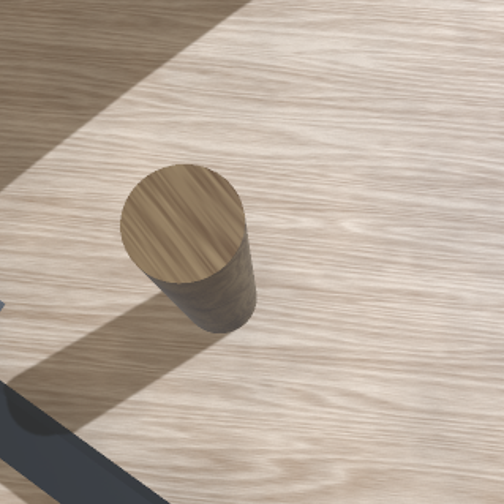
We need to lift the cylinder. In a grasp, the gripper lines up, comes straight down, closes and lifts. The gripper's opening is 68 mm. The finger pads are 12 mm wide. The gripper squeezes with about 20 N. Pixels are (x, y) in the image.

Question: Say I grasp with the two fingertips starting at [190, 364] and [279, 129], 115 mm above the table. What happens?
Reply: The fingers miss it, and close on air.
